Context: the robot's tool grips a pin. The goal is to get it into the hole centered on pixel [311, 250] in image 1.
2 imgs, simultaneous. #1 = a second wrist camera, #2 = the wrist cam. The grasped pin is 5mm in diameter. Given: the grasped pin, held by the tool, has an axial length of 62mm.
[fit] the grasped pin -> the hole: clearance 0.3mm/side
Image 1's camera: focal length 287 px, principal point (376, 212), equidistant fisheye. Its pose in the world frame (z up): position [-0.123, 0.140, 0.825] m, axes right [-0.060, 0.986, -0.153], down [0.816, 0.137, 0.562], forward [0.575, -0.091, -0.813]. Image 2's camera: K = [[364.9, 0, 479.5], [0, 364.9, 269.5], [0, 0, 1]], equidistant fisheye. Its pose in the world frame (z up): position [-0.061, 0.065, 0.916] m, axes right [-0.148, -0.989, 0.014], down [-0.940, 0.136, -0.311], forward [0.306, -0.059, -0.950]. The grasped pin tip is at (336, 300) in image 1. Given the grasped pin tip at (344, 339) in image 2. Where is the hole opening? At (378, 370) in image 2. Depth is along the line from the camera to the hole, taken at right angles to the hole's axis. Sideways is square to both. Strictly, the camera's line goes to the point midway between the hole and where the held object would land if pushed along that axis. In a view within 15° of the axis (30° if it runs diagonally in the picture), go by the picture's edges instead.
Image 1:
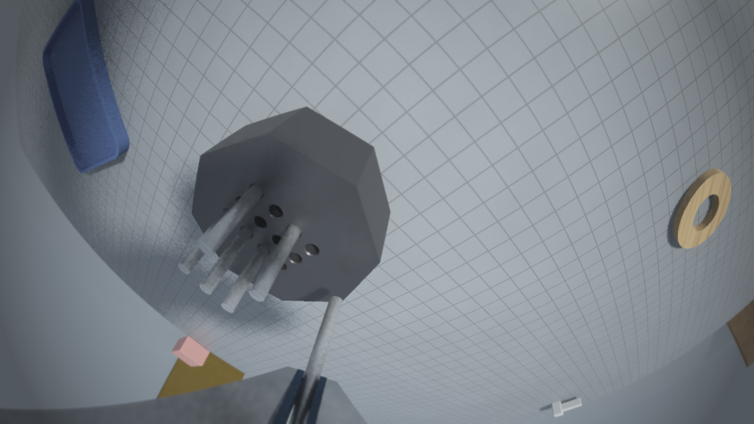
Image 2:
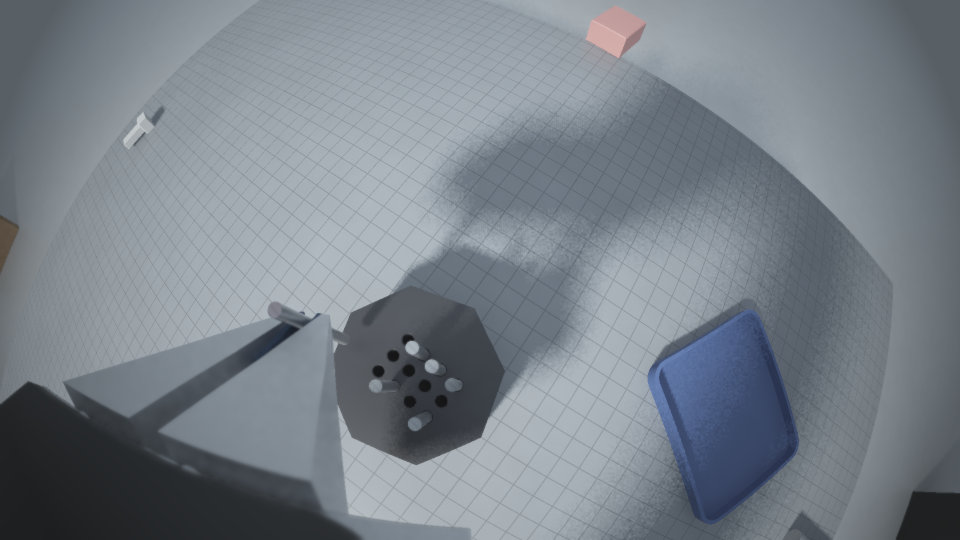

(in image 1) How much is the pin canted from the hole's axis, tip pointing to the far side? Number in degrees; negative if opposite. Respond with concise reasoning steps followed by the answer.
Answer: If it were straight, the pin would be seen about 55° from end-on
It's seen about 55° from end-on
Its tail end leans 55 - 55 = 0°
So: 0
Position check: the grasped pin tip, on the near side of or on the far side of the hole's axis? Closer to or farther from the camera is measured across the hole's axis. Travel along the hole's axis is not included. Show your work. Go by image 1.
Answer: Image 1: tip at (336, 300), hole at (311, 250)
Image 2: tip at (344, 339), hole at (378, 370)
Let g be the gap along the axis, d the offset away from image 1's camera, and s the offset to the right in image 1
s ≈ 15.6 mm
In image 1 it looks 13.4 mm out along the axis: 0.74 g + 0.67 d - 0.07 s = 13.4
In image 2 it looks -11.1 mm across the axis (down is positive): -1.0 d - 0.04 s = -11.1
Solving: g = 10.1 mm, d = 10.5 mm
So: Far side
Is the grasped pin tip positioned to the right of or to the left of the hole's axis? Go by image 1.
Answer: Right
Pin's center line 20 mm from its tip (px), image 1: (321, 344)
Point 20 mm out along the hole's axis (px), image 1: (292, 289)
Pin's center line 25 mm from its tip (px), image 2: (322, 330)
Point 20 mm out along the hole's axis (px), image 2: (365, 368)
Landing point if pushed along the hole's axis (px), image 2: (351, 342)
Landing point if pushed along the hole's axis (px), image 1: (342, 281)
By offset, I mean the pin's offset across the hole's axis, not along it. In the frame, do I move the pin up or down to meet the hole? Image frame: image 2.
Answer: down
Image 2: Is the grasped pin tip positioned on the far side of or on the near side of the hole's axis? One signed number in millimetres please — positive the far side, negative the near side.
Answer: +16.2
